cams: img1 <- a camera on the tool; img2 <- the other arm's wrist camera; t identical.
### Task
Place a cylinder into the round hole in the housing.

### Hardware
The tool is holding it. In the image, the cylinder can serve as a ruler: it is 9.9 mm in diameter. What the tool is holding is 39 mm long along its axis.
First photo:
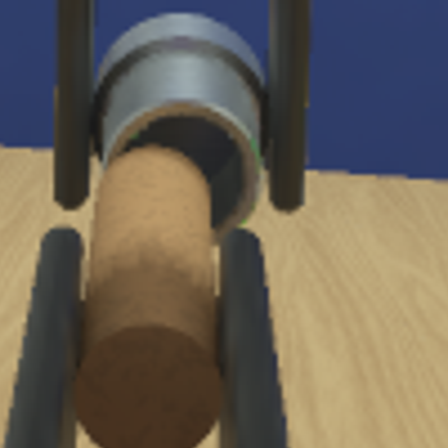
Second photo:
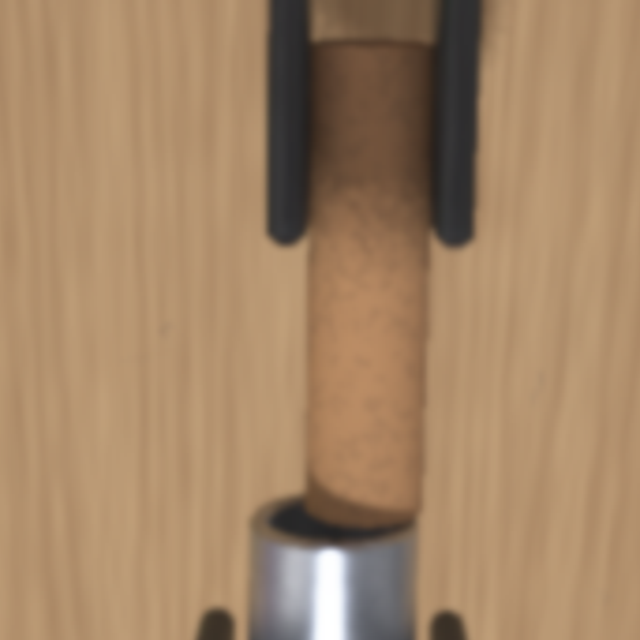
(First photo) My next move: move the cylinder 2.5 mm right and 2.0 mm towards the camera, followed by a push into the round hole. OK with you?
Yes. It's already straight, so go ahead.

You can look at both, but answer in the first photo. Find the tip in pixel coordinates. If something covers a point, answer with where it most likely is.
(152, 201)

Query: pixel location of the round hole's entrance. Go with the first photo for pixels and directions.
(181, 178)

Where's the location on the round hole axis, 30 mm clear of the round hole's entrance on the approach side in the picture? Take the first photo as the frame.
(185, 318)

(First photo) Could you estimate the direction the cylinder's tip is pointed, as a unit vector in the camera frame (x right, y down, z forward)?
[-0.04, -0.15, 0.99]

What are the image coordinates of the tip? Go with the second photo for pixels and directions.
(363, 505)

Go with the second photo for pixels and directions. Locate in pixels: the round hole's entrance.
(334, 516)

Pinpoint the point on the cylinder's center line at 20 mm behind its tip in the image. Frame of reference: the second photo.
(368, 272)

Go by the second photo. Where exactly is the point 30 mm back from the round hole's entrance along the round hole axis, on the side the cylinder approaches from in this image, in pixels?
(339, 155)

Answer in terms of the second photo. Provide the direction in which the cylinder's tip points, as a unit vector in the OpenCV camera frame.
[-0.02, 0.98, 0.20]

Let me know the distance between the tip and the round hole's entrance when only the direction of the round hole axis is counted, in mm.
0.3

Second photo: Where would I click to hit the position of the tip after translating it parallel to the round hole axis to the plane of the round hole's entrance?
(363, 508)

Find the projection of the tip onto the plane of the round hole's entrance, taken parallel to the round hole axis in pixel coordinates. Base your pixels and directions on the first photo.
(152, 200)
